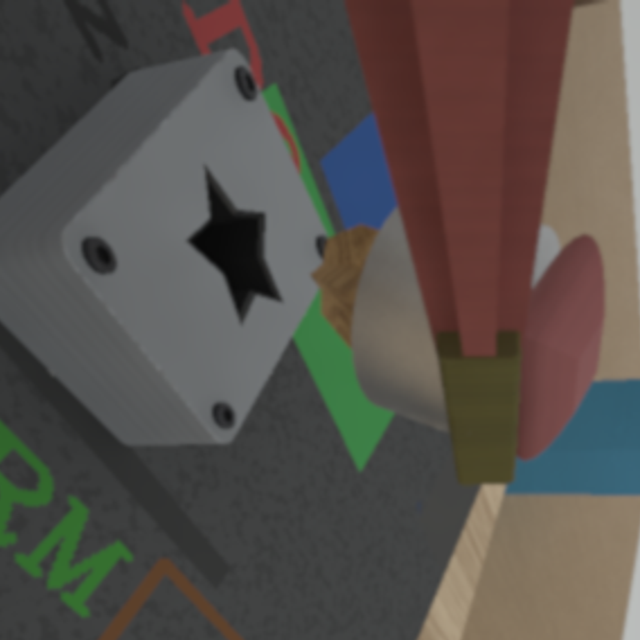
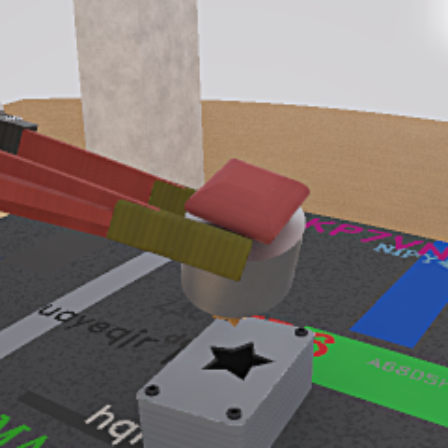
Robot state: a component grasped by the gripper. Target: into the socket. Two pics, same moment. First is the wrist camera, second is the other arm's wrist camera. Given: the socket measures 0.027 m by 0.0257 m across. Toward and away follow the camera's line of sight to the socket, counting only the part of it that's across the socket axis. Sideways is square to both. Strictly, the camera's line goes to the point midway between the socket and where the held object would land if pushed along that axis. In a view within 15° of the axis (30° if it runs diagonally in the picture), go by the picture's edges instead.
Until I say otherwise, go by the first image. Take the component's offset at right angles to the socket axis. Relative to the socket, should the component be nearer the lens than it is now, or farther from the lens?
Farther
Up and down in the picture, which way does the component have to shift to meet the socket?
Up
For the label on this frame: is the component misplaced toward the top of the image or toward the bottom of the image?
Bottom
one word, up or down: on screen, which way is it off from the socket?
down
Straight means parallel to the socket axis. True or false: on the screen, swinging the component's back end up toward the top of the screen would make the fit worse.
False
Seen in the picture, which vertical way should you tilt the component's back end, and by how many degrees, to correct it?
Up, 19°
